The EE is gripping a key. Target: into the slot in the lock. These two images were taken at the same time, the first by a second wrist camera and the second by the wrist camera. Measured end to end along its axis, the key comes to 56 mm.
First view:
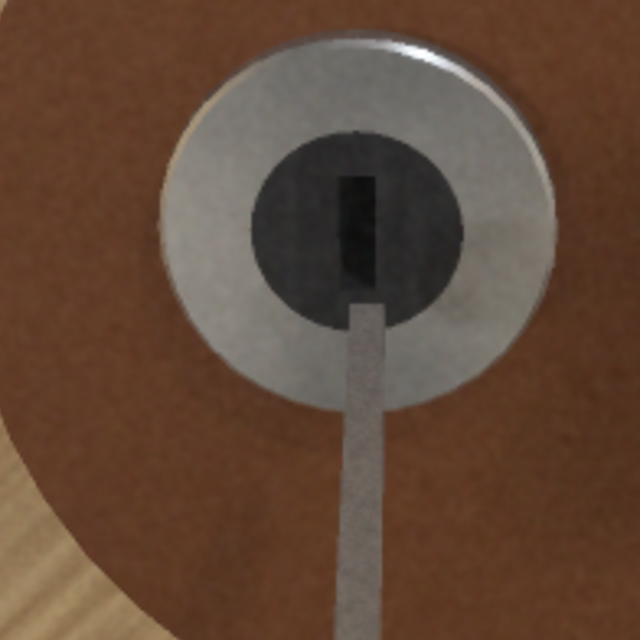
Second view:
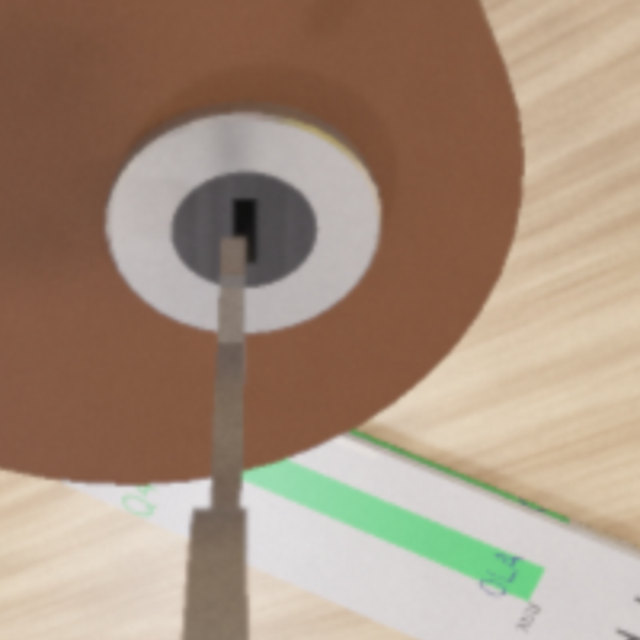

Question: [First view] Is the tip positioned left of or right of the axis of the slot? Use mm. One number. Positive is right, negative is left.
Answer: 1
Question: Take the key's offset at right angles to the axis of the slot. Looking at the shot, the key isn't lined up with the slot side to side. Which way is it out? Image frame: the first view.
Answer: Right
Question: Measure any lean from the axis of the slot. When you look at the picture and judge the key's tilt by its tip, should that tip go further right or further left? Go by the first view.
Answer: The tip should go further right.
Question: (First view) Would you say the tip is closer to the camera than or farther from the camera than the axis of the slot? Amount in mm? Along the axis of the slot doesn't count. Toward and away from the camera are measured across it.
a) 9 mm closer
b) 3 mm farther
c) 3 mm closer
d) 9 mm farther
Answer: b
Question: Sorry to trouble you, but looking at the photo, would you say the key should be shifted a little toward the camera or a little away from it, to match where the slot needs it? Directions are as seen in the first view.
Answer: toward
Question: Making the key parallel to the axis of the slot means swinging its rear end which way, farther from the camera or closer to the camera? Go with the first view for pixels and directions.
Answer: Closer
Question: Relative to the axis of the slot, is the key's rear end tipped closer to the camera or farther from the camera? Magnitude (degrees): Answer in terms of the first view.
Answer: Farther, 7°
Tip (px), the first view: (368, 325)
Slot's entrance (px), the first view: (356, 232)
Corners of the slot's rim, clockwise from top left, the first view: (338, 175), (374, 176), (375, 288), (339, 288)
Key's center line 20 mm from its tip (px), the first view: (360, 570)
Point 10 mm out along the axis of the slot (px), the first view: (346, 306)
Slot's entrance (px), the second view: (244, 231)
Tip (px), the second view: (233, 251)
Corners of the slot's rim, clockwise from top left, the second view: (231, 198), (256, 197), (256, 263), (232, 263)
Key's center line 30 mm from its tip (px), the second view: (225, 535)
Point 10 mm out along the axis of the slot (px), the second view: (247, 312)
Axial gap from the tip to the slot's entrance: 6 mm
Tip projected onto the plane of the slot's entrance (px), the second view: (232, 203)
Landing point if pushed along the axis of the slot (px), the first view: (373, 279)
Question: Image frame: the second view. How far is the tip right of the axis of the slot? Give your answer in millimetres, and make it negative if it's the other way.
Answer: -1
